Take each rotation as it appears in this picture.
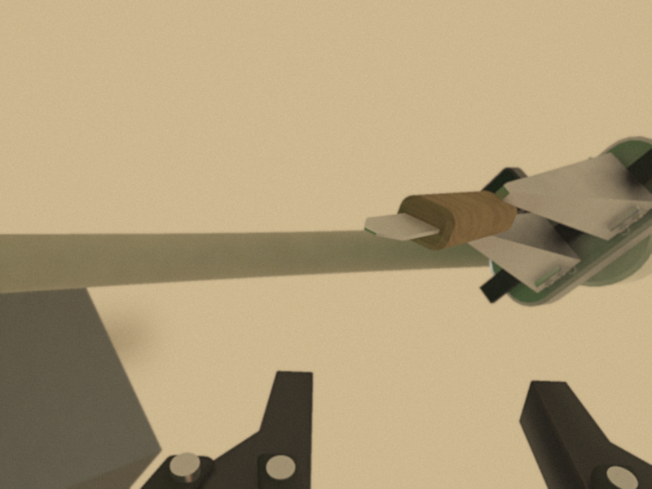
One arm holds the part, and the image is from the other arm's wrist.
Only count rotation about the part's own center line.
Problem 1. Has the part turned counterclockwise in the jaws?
yes
